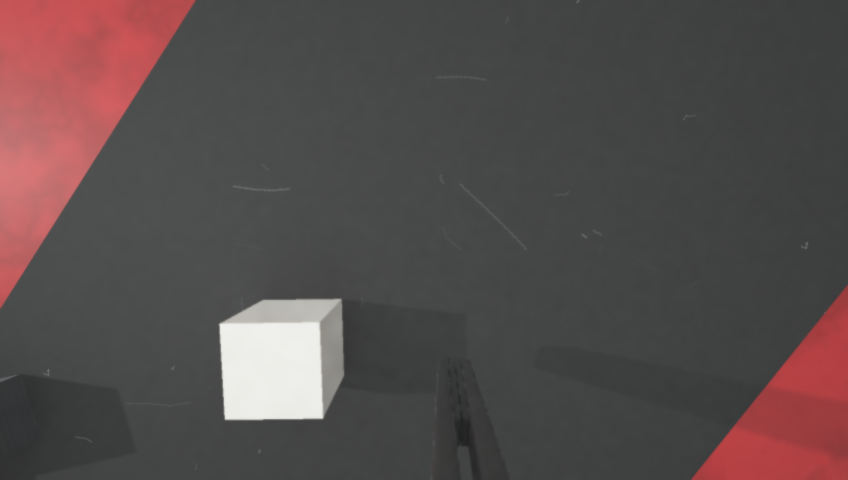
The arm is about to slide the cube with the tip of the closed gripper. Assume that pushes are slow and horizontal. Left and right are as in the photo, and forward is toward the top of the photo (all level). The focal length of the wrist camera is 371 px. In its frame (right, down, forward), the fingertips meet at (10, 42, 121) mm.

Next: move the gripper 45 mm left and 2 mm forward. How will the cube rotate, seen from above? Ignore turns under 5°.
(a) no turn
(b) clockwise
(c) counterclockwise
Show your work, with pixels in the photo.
The push goes from (453, 369) to (314, 363).
In the photo, it goes mostly left.
The center of mass is at (289, 352). Projected to the push's height, it's at (280, 362).
The push's line passes through the center of mass.
Pushing left, through the center of mass, slides it with almost no turn.
Answer: a

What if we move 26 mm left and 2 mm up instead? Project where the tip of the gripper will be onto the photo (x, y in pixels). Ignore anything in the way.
(374, 371)

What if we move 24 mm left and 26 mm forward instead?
(380, 290)

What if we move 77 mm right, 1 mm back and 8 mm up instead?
(708, 382)

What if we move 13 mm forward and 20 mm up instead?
(459, 352)

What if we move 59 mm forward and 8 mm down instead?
(452, 190)
